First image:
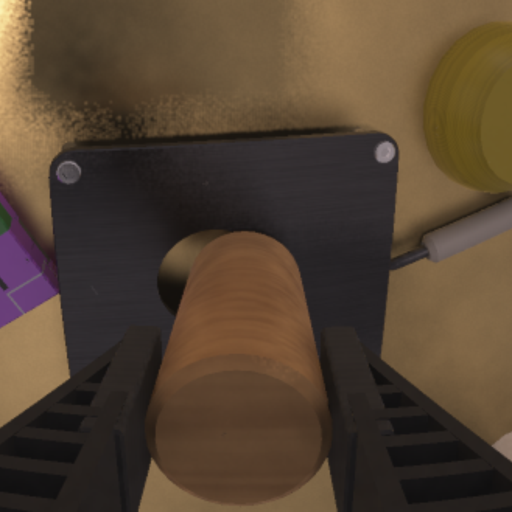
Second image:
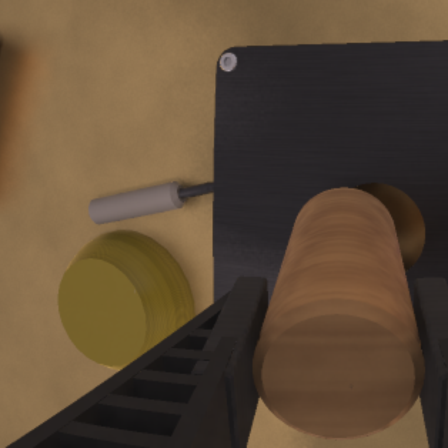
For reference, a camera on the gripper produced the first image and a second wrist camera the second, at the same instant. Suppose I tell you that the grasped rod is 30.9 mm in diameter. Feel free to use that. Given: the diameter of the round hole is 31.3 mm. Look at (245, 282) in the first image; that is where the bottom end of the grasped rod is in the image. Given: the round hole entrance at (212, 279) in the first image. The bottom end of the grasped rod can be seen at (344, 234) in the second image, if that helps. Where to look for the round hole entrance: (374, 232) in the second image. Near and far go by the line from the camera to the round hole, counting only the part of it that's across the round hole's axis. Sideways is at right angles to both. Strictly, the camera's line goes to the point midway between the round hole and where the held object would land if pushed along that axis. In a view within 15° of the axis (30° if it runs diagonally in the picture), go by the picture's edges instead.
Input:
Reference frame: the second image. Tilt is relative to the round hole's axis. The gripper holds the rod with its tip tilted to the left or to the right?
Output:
The tip is tilted to the left.

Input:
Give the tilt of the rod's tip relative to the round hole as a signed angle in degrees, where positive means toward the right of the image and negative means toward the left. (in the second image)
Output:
-14°
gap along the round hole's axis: 4.2 mm
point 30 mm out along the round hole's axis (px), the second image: (349, 249)
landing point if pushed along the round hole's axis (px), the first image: (241, 275)

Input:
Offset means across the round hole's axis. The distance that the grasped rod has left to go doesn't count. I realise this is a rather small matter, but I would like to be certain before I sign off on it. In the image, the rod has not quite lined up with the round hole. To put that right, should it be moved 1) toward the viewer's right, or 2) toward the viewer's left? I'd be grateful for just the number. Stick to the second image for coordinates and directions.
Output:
1

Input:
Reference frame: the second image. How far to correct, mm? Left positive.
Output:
-8.5 mm
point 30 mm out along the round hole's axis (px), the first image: (236, 334)

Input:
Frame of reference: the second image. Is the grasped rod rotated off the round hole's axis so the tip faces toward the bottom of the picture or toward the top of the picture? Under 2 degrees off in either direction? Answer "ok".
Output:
up

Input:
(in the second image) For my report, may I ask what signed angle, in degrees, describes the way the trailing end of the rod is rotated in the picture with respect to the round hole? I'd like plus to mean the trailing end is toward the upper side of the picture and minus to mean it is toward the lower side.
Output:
-9°
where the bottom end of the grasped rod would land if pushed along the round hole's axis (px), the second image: (348, 232)
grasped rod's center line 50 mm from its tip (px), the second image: (341, 302)
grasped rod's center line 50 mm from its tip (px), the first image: (241, 356)
